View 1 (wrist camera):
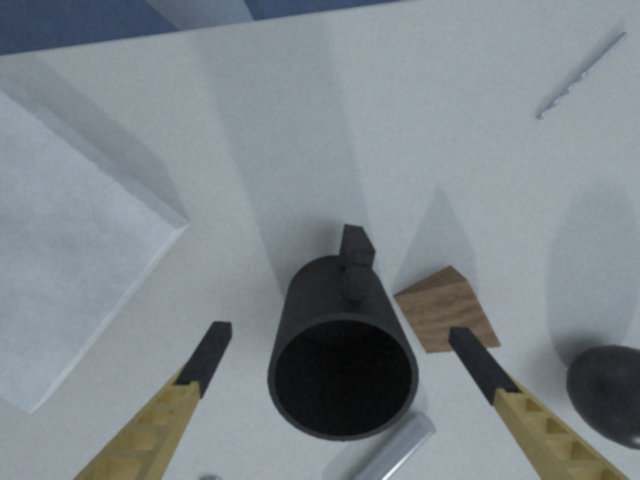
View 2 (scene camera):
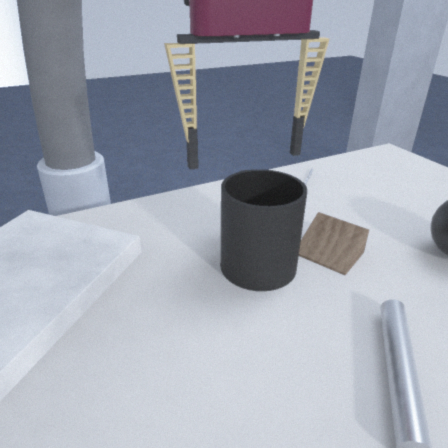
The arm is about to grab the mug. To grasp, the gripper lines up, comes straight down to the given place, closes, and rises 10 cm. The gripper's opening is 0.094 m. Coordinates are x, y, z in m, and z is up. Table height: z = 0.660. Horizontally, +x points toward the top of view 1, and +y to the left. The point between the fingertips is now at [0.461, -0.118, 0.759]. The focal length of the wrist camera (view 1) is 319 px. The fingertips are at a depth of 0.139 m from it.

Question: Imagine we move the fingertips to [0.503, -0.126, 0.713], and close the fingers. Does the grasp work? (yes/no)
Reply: no

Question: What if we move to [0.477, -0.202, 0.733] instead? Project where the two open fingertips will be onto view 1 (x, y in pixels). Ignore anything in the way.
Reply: [413, 273] and [601, 277]

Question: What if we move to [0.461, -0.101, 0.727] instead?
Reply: [217, 297] and [393, 301]
